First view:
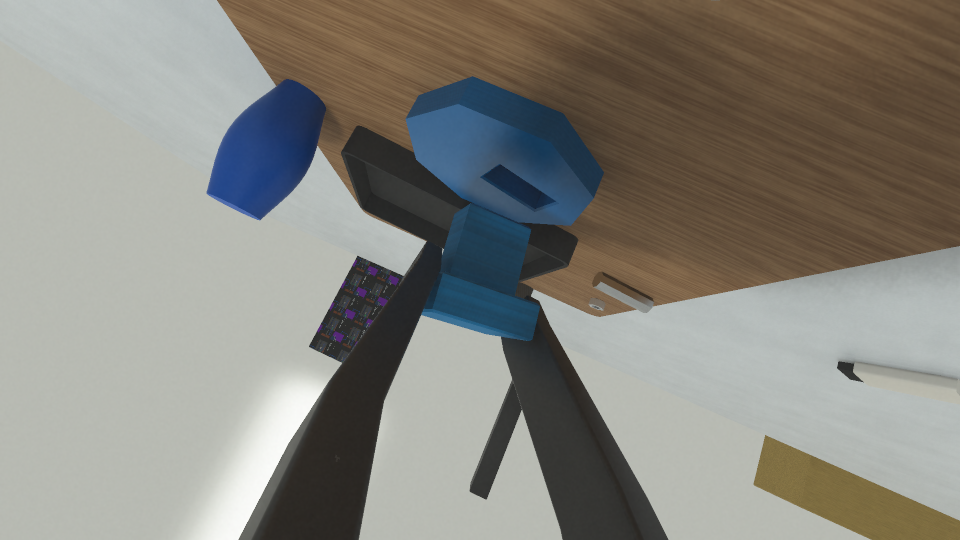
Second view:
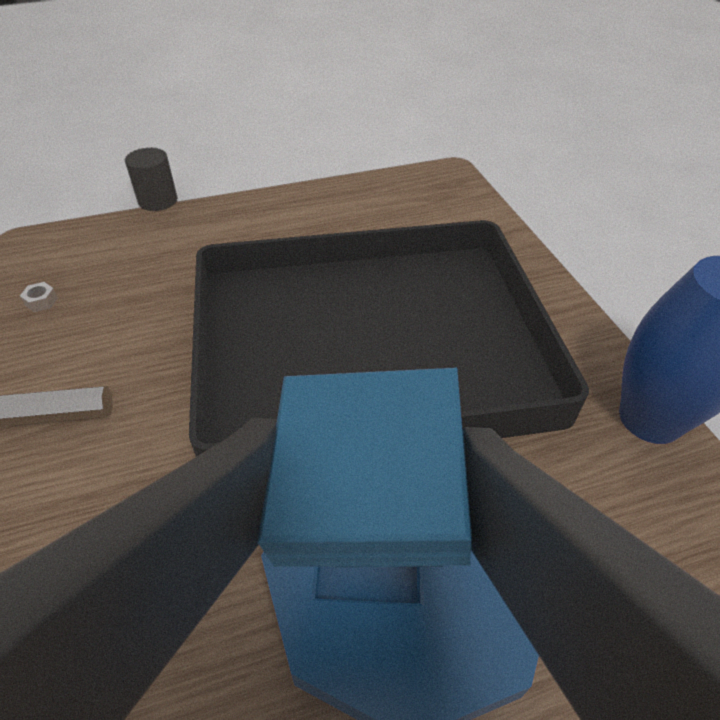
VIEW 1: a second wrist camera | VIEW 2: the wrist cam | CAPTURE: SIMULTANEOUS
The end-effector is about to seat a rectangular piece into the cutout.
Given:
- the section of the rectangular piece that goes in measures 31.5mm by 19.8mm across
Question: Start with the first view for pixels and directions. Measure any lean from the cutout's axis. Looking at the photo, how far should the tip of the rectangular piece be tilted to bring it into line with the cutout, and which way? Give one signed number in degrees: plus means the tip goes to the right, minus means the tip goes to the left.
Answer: 8.8°
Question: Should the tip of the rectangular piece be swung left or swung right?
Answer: It should be swung right.
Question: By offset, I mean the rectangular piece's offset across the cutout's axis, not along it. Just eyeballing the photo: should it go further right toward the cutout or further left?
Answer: It should go further right.
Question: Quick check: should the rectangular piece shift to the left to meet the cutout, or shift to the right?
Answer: It should shift to the right.
